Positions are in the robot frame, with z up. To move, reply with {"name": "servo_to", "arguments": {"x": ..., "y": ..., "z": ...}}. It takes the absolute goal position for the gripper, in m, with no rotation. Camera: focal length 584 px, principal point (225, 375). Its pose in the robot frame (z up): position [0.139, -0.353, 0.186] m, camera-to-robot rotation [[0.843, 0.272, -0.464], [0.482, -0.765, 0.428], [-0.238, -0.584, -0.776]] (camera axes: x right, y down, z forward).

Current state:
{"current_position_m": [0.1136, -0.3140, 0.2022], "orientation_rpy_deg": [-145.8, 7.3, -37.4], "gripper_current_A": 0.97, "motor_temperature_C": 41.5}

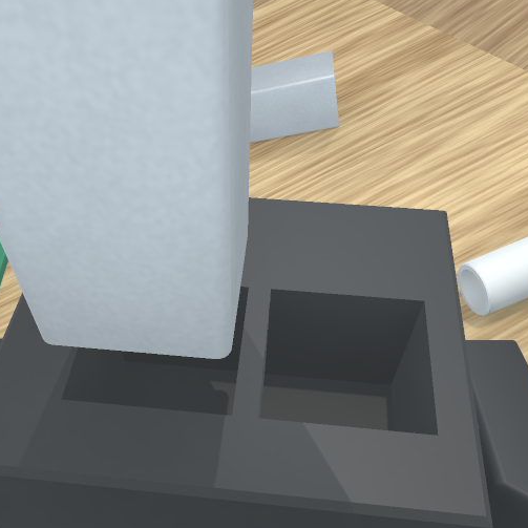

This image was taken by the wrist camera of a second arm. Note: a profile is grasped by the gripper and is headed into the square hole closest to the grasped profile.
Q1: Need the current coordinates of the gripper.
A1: [0.1136, -0.3140, 0.2022]
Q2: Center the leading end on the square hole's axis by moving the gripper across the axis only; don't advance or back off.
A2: {"name": "servo_to", "arguments": {"x": 0.1136, "y": -0.3140, "z": 0.2022}}
